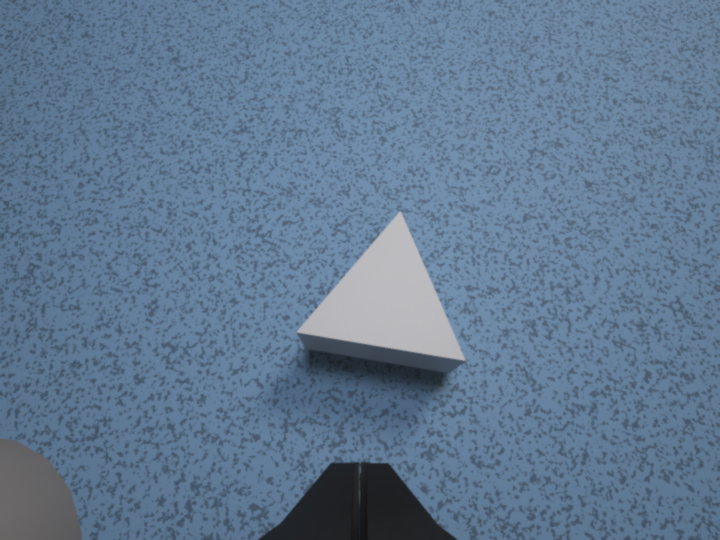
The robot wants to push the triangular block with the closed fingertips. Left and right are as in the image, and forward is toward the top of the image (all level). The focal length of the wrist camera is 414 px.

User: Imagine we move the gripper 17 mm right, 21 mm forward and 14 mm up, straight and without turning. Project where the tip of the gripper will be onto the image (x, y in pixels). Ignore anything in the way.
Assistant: (435, 377)

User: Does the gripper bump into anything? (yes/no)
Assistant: no

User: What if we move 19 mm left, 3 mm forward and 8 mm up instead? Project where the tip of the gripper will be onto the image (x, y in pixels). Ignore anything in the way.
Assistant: (276, 462)
